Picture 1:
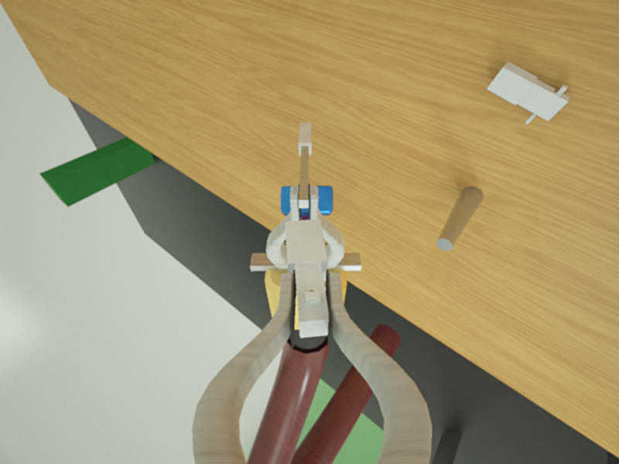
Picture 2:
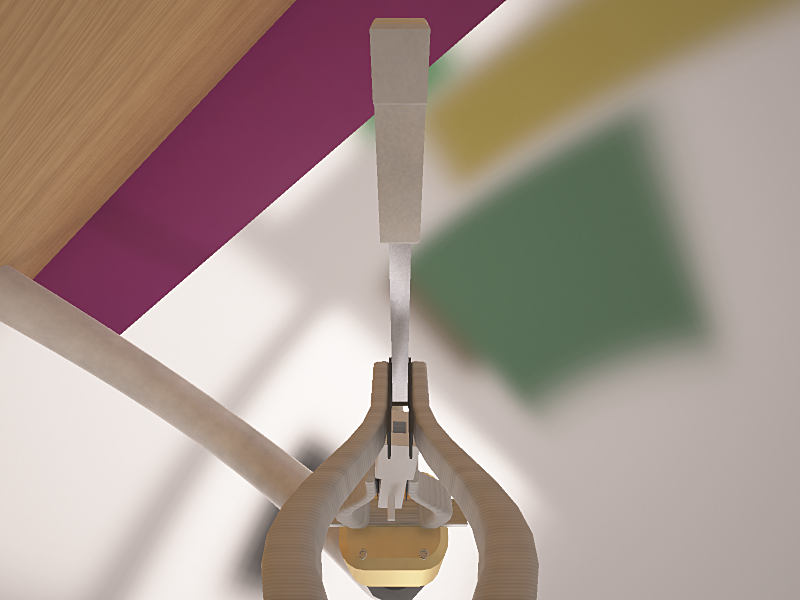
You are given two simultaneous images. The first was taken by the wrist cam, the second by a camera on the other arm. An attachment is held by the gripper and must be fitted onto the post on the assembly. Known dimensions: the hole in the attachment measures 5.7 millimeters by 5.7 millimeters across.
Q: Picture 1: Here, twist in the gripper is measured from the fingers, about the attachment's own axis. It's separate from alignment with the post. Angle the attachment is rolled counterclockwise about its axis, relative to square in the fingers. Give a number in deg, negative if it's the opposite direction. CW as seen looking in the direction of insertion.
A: 0
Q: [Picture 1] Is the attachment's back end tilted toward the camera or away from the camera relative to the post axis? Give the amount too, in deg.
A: 8° away
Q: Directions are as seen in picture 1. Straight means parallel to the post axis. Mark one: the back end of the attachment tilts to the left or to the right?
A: right
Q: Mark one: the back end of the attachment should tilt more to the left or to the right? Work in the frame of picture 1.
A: left
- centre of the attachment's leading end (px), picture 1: (303, 231)
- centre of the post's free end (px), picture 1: (303, 204)
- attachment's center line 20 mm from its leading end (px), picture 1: (307, 265)
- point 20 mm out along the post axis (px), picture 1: (303, 227)
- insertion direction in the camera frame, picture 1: [0.00, -0.66, 0.75]
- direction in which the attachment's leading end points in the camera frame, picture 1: [-0.10, -0.76, 0.64]
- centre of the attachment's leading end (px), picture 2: (399, 427)
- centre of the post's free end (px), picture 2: (399, 395)
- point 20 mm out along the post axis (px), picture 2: (399, 423)
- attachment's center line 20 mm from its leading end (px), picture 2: (395, 455)
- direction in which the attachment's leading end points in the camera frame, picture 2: [0.10, -0.83, -0.56]
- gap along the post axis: 24 mm
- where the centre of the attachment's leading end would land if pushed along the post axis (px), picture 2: (399, 394)
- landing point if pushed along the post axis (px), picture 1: (303, 203)
